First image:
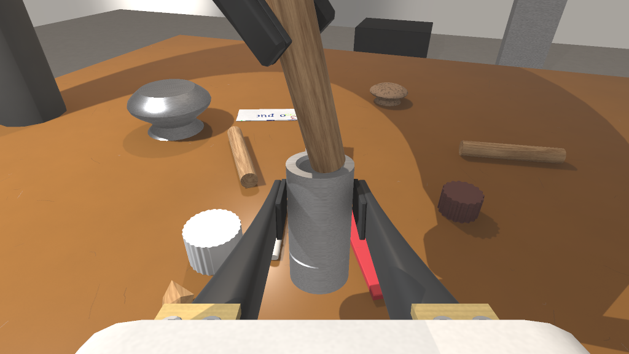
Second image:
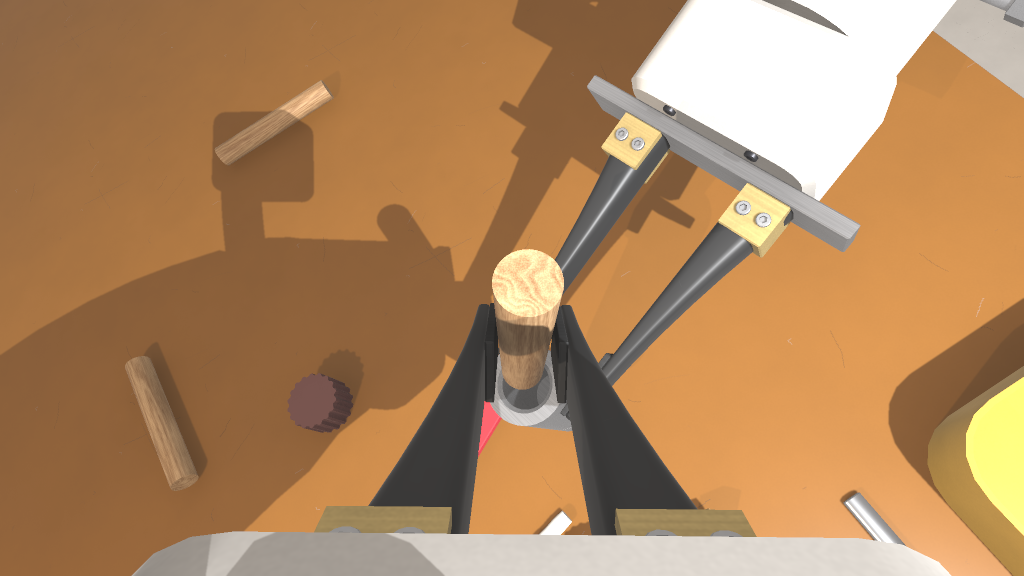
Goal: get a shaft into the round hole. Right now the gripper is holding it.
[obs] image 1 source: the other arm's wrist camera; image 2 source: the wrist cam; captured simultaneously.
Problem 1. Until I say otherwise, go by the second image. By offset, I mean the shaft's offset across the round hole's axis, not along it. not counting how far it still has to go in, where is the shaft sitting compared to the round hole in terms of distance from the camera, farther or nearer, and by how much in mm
farther, 1.8 mm
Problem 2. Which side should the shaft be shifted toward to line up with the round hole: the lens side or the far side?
the lens side
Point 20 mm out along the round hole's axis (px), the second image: (506, 377)
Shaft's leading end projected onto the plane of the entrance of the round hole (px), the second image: (524, 369)
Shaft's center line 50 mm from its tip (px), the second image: (524, 337)
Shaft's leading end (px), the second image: (522, 368)
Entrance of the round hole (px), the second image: (524, 383)
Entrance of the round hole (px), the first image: (320, 163)
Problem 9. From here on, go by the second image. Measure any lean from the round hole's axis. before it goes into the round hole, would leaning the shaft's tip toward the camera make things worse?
no
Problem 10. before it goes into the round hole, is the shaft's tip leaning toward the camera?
no
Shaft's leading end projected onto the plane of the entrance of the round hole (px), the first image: (327, 166)
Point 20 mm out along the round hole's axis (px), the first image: (320, 121)
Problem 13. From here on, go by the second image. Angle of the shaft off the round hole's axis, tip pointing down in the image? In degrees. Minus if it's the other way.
+10
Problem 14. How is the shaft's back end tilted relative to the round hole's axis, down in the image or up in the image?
Up
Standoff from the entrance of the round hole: 2.8 mm
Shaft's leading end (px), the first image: (327, 161)
